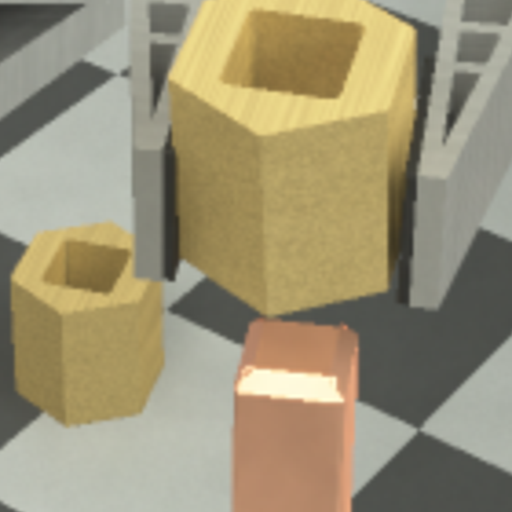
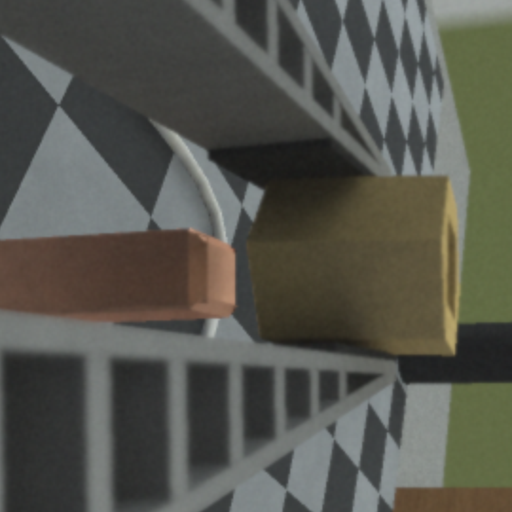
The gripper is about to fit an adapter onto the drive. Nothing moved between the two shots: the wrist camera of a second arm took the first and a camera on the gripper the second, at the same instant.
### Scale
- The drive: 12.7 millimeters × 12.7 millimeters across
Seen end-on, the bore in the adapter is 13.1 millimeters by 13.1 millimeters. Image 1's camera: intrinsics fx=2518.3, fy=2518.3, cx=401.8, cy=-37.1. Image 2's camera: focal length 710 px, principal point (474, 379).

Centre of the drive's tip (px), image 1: (296, 347)
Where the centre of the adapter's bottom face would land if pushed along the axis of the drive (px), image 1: (296, 319)
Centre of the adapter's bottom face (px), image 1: (298, 234)
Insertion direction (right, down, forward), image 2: [-0.99, 0.02, 0.17]
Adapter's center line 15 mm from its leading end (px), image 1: (295, 133)
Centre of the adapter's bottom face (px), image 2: (279, 270)
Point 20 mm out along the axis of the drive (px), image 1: (300, 206)
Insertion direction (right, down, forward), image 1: [-0.04, 0.85, 0.52]

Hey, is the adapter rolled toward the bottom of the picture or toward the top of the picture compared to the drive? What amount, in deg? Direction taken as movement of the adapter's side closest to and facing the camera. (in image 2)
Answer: 6° up

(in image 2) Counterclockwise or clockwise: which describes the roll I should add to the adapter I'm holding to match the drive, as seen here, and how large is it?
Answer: Counterclockwise, 6°.
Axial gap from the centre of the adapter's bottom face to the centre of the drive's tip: 12.3 mm
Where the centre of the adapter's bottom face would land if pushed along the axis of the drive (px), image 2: (205, 274)

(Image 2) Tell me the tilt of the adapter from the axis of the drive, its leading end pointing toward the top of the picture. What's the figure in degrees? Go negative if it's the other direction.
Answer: +2

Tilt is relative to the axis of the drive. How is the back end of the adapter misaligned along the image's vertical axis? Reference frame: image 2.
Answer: Tilted down

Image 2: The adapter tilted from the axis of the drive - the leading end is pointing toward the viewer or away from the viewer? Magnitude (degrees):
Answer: 6° toward

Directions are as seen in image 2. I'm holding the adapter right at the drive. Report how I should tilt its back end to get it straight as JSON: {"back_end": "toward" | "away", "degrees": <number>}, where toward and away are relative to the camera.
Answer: {"back_end": "toward", "degrees": 6}
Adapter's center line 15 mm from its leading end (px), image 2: (377, 269)

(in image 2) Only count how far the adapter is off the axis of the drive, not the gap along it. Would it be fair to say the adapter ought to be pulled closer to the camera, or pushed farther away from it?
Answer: pushed

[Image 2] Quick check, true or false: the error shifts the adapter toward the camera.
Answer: True
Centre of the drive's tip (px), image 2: (221, 274)

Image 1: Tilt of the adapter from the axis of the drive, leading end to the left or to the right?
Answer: Right

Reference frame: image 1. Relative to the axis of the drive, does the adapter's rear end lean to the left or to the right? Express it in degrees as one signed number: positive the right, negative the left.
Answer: -2
